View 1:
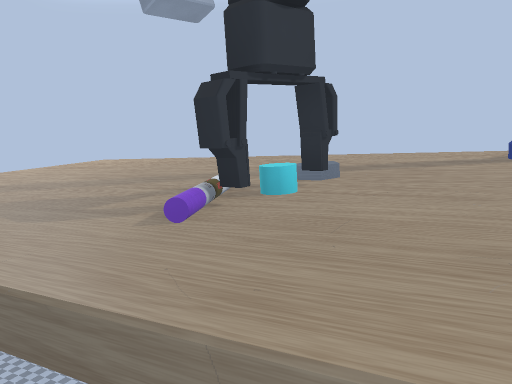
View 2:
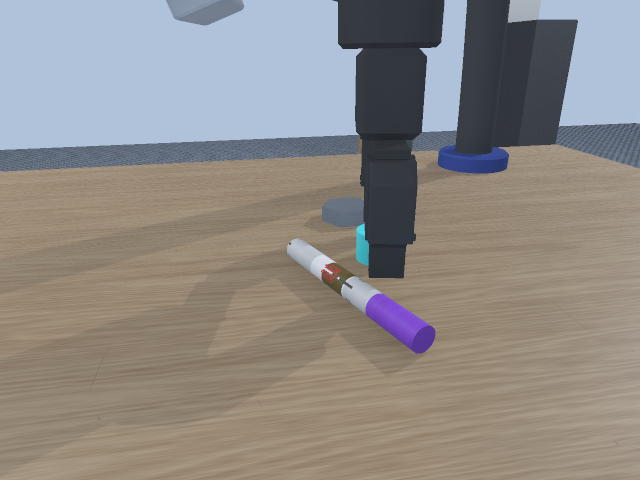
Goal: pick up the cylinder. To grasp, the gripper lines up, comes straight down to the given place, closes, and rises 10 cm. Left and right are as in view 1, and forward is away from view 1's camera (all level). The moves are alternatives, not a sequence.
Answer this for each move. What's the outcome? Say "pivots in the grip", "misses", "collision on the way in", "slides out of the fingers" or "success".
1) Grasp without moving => success
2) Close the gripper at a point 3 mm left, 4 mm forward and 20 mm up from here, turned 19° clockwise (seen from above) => misses
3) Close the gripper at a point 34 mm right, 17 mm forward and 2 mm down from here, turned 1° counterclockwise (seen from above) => collision on the way in
